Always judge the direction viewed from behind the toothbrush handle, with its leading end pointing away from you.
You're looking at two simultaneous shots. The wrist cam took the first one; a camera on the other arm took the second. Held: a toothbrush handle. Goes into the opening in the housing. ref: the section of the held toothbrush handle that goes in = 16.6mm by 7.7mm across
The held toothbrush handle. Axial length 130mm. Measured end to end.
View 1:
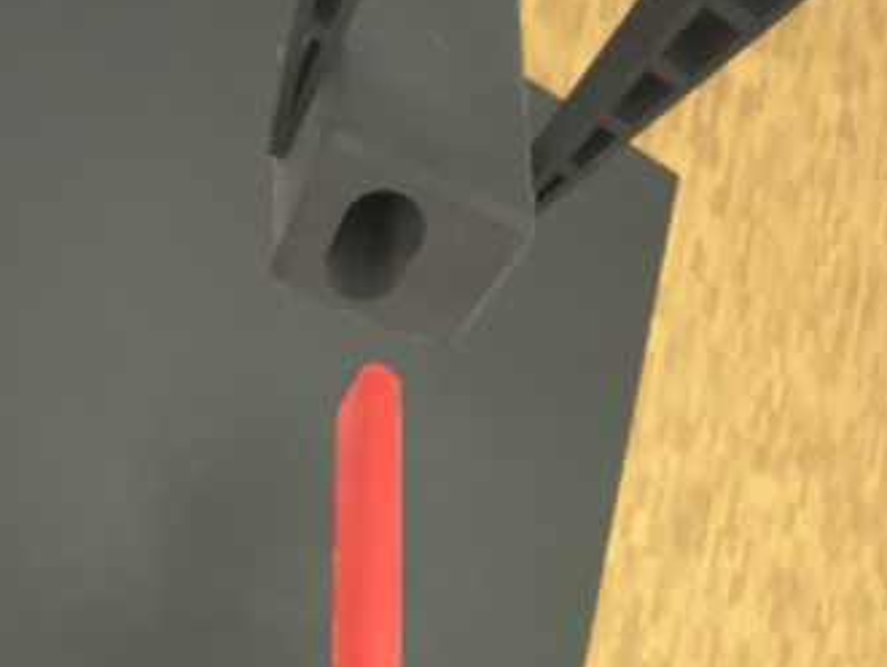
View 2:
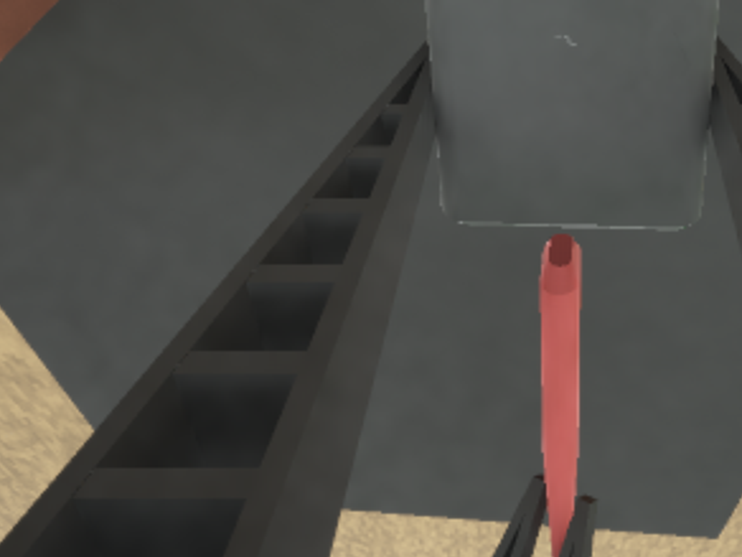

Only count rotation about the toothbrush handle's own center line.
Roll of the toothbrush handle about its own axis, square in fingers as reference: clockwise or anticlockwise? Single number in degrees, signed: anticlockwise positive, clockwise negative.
-25
